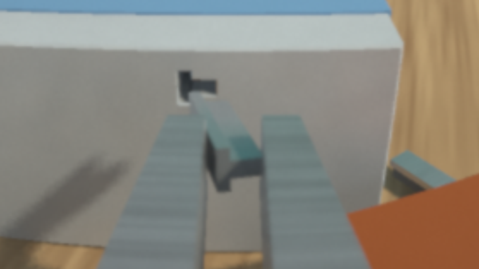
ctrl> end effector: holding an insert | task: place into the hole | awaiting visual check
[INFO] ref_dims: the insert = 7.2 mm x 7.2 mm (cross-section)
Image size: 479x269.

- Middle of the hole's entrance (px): (197, 88)
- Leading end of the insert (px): (208, 108)
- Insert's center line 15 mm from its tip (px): (223, 136)
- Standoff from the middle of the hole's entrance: 10.0 mm
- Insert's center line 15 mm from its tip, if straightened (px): (205, 157)
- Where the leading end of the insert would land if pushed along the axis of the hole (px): (210, 81)

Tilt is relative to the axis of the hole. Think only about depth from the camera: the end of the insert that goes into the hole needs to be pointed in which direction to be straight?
Toward the camera

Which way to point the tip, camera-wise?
Toward the camera.

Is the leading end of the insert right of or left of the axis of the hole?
Right

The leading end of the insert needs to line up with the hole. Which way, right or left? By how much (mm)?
2.6 mm left

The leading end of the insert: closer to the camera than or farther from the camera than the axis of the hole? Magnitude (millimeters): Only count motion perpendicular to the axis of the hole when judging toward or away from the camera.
1.8 mm closer

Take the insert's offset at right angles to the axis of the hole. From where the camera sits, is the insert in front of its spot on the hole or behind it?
in front

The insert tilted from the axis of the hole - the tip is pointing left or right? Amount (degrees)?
10° left

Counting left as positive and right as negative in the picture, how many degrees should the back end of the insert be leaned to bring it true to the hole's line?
10°
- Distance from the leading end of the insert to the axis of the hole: 3.1 mm
